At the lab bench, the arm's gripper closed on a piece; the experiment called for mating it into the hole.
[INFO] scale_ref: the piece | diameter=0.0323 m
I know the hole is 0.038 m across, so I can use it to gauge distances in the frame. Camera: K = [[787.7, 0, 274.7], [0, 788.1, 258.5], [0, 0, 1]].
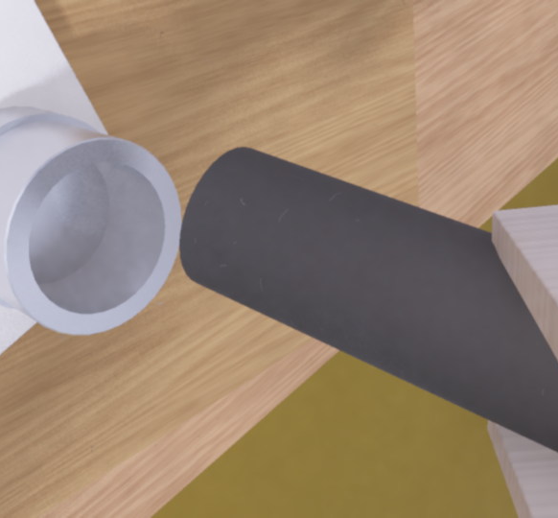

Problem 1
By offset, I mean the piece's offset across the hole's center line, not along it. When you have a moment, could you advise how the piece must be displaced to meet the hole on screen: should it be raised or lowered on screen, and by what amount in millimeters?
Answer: Lowered, 15 mm
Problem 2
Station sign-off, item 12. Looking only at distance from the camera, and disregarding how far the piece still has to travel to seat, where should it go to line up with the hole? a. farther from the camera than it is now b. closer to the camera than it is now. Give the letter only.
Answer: b
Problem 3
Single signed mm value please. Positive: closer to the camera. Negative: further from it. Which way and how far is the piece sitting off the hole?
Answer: -7
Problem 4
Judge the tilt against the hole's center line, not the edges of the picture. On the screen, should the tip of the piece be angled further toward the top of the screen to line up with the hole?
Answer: No
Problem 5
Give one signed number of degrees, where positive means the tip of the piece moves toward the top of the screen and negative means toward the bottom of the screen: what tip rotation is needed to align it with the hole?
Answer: -2
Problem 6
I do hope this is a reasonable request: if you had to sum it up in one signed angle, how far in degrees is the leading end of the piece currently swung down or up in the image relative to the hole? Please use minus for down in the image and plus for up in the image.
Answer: +2°
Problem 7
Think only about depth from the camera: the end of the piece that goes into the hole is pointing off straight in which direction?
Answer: Toward the camera
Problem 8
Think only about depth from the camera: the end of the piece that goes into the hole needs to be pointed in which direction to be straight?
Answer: Away from the camera
